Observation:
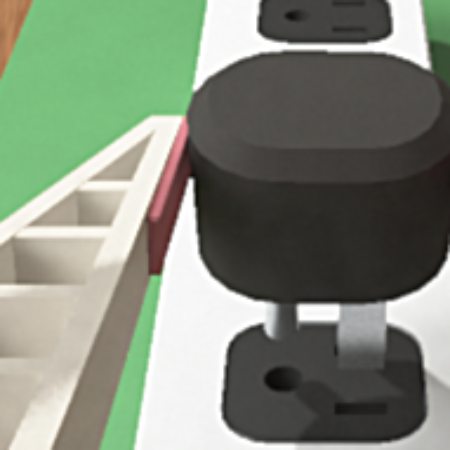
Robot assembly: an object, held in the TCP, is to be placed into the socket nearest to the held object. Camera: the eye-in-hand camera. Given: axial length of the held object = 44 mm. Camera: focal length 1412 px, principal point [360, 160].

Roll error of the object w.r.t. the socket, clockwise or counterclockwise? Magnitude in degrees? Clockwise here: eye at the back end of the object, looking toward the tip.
0 deg
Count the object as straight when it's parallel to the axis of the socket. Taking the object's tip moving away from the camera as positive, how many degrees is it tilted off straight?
12°
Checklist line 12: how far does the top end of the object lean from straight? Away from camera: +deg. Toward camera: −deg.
-12°
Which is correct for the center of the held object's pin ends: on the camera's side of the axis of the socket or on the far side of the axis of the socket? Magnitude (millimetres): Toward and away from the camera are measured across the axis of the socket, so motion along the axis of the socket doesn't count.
far side, 1.3 mm
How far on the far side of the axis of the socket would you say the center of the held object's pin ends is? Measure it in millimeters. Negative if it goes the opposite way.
1.3
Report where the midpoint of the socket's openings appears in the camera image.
[324, 378]
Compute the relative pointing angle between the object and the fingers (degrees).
64 deg
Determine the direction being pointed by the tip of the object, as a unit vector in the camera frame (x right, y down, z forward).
[-0.02, 0.73, 0.69]
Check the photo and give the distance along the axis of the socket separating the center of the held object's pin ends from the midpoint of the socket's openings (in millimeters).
7.9 mm
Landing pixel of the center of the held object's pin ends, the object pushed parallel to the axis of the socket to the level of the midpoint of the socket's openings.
[323, 372]
